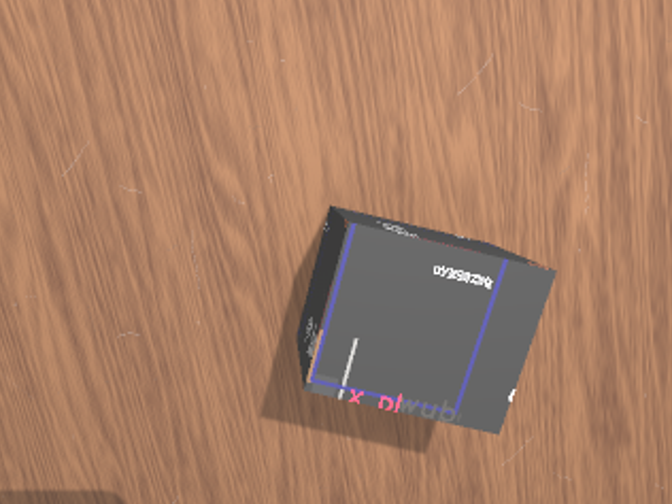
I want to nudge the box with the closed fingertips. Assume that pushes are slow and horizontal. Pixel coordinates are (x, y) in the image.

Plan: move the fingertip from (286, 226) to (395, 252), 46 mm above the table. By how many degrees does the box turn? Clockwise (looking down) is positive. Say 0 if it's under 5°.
23
